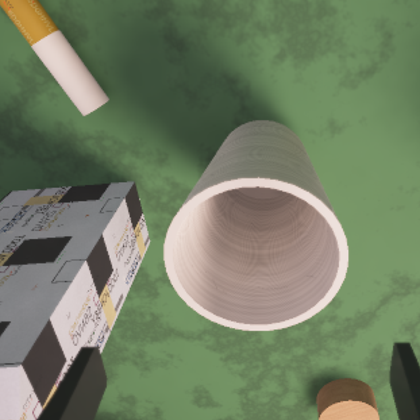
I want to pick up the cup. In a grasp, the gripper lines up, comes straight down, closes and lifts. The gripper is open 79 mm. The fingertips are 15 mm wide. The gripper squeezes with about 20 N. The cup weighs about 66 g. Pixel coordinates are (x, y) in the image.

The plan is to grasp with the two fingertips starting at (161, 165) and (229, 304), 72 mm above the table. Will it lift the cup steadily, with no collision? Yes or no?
No
